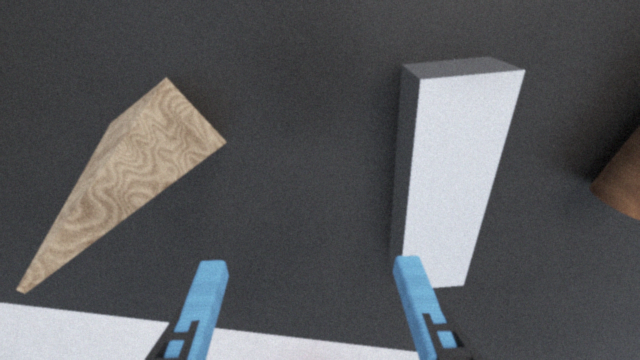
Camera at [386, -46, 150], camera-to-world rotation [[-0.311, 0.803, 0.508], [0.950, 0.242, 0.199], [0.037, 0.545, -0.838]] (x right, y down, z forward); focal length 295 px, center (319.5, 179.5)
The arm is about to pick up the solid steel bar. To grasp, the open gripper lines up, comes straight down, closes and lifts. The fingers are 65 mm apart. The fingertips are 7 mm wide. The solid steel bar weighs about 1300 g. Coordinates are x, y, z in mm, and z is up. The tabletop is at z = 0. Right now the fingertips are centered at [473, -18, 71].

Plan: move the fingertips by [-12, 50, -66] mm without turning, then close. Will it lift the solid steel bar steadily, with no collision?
No.

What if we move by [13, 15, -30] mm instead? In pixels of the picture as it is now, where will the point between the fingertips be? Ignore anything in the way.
[330, 242]

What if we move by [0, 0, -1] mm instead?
[311, 264]
